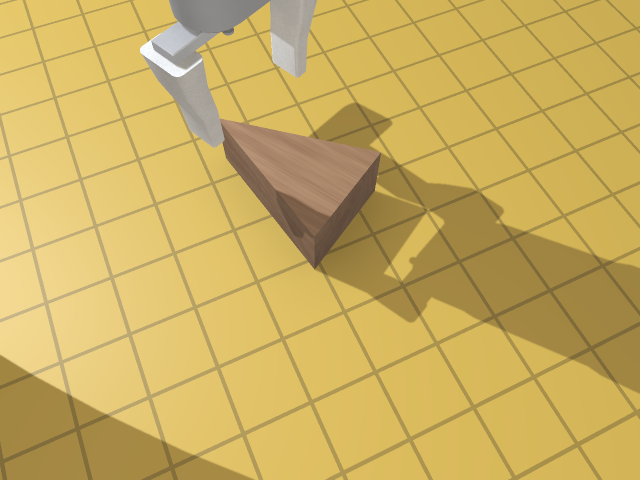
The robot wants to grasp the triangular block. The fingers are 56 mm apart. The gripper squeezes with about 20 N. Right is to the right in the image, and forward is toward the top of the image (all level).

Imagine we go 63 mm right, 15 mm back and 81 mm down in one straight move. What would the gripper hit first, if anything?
The triangular block
